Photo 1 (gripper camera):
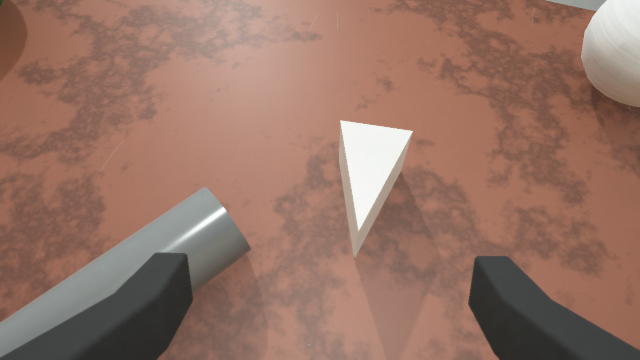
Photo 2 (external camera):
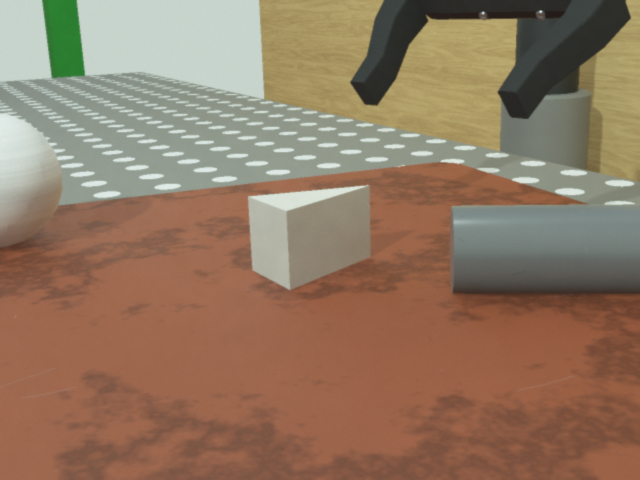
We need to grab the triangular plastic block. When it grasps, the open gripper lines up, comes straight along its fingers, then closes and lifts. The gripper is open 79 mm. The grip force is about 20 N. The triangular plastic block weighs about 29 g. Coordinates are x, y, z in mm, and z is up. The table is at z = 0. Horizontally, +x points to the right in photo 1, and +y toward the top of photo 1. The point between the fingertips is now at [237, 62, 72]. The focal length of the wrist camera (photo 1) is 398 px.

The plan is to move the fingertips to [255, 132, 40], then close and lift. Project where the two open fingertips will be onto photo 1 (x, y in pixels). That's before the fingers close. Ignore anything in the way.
[278, 143] and [459, 144]

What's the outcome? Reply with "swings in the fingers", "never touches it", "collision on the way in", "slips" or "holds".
slips
